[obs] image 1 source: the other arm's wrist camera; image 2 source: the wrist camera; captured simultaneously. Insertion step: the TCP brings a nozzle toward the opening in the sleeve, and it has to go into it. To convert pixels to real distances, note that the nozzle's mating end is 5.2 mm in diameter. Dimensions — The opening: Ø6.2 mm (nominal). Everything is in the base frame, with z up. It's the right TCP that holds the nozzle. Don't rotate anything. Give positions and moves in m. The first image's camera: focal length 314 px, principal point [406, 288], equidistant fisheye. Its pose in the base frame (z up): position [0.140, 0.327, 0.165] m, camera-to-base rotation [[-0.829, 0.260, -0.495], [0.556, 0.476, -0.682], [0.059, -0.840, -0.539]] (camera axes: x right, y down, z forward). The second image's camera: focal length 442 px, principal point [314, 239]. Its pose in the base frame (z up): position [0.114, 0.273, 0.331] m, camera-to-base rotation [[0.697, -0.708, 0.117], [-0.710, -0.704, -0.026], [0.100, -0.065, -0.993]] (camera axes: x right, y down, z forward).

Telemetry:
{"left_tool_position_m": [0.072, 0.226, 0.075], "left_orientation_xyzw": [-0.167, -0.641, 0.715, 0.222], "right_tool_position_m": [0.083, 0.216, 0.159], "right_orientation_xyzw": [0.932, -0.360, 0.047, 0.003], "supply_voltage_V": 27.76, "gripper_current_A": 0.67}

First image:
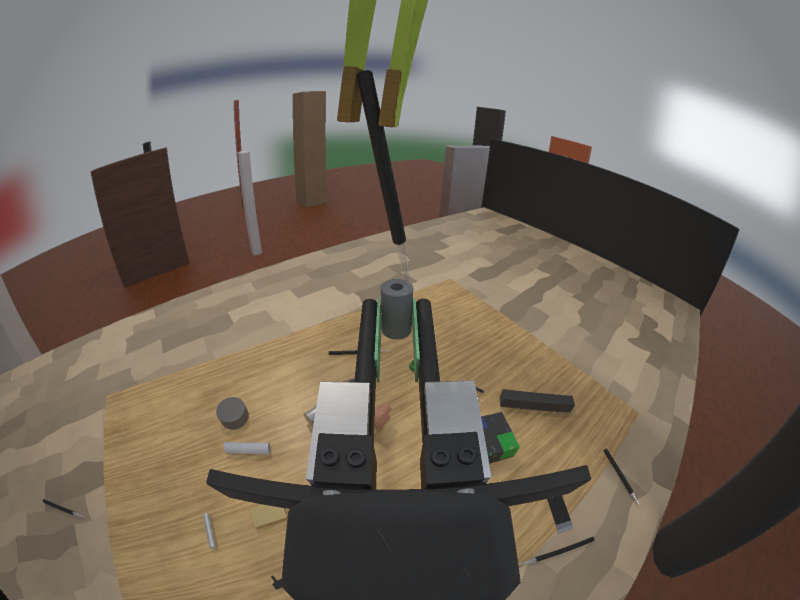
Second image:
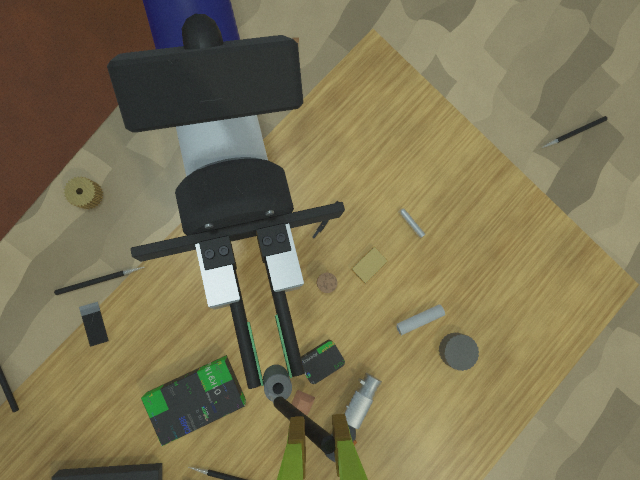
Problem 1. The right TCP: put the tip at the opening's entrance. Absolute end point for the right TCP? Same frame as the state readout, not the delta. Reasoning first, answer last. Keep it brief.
Now at [0.083, 0.216, 0.159]
Move by [0.005, -0.002, -0.001]
x: 0.083 + 0.005 = 0.088
y: 0.216 - 0.002 = 0.214
z: 0.159 - 0.001 = 0.158
Final answer: [0.088, 0.214, 0.158]
